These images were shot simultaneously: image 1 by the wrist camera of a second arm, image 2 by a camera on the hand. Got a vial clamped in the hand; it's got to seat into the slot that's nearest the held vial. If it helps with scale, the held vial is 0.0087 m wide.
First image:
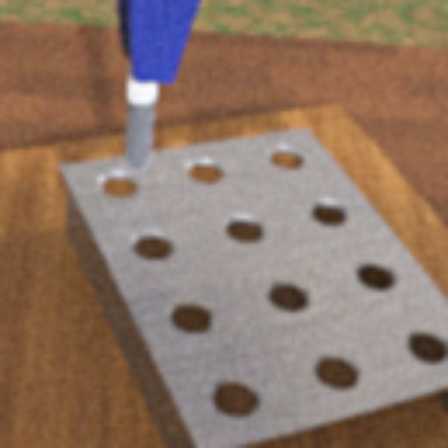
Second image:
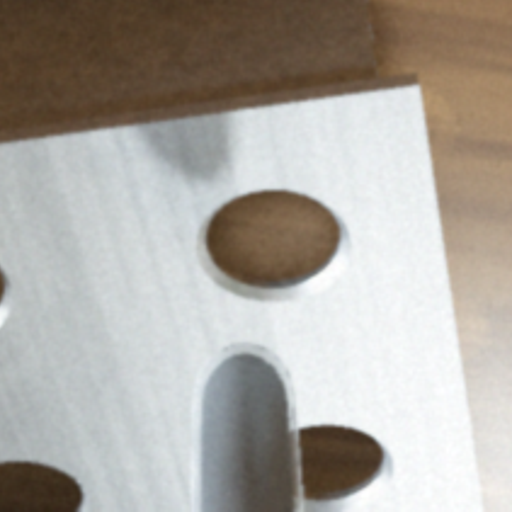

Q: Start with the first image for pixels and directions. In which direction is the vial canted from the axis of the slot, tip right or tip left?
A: right
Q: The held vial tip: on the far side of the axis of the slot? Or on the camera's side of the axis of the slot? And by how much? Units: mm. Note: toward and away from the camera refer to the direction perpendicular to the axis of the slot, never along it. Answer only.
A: camera's side, 2 mm
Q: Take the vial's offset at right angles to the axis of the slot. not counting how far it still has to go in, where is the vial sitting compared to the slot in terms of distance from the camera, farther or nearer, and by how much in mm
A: nearer, 2 mm
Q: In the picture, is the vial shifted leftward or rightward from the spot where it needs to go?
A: It's shifted rightward.
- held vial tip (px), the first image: (136, 170)
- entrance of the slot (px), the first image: (119, 185)
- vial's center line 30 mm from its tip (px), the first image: (141, 91)
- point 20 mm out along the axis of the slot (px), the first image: (123, 135)
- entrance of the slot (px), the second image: (273, 247)
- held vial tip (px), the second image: (243, 356)
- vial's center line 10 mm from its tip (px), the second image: (246, 457)
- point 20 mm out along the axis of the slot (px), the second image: (277, 443)
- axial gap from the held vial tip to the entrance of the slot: 8 mm
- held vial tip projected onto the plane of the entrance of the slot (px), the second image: (244, 284)
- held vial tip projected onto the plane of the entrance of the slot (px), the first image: (134, 189)
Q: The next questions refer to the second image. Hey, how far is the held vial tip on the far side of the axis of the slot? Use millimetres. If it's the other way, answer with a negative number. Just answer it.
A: 5
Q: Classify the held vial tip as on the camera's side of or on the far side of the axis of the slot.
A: far side
